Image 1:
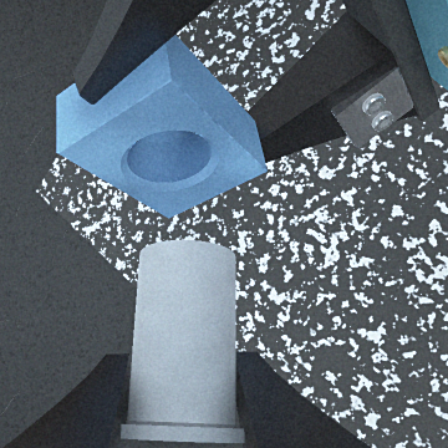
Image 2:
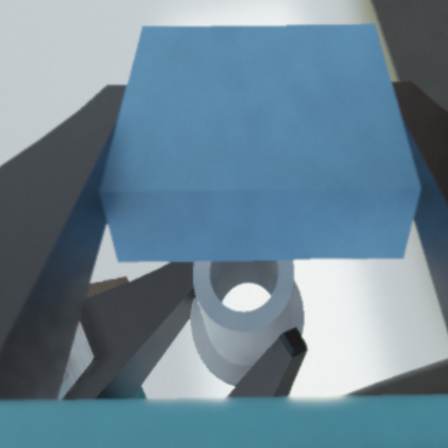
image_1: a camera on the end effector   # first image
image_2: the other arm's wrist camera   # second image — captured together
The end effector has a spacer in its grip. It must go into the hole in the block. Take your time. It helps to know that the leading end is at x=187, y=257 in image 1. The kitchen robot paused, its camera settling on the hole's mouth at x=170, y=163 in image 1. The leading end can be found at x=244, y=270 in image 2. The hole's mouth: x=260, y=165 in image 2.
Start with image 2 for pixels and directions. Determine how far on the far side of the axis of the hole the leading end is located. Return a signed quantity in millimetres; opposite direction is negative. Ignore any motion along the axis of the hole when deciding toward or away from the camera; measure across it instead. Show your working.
Image 2: leading end at x=244, y=270, hole at x=260, y=165
Image 1: leading end at x=187, y=257, hole at x=170, y=163
Let g be the gap along the axis, d the offset away from image 2's camera, and s the offset to the right in image 2
s ≈ -3.2 mm
In image 2 it looks 17.2 mm out along the axis: 0.58 g - 0.81 d - 0.02 s = 17.2
In image 1 it looks 17.8 mm out along the axis: 0.8 g + 0.3 d + 0.52 s = 17.8
Solving: g = 25.4 mm, d = -2.9 mm
=> -2.9
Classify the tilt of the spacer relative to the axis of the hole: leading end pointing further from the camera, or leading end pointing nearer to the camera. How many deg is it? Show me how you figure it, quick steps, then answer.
Leading end at x=244, y=270
30 mm back along its center line: x=247, y=313
If it were straight, that would be at x=247, y=347
The difference has a component of 32.2 px further from the camera
At about 5.4 px/mm, that's 32.2 / 5.4 = 6.0 mm
Its rear end leans asin(6.0 / 30) = 12° that way, so its leading end points nearer to the camera
=> 12 deg nearer
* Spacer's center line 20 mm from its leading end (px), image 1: x=183, y=365
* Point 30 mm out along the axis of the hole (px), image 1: x=187, y=288
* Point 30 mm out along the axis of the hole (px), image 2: x=261, y=266
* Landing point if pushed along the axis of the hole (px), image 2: x=240, y=182
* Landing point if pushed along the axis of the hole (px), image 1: x=172, y=151
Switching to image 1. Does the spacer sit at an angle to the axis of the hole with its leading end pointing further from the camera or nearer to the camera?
Nearer
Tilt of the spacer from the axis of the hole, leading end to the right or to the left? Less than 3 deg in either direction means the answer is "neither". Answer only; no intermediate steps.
Right
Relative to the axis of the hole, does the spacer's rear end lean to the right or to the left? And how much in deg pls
10 deg left
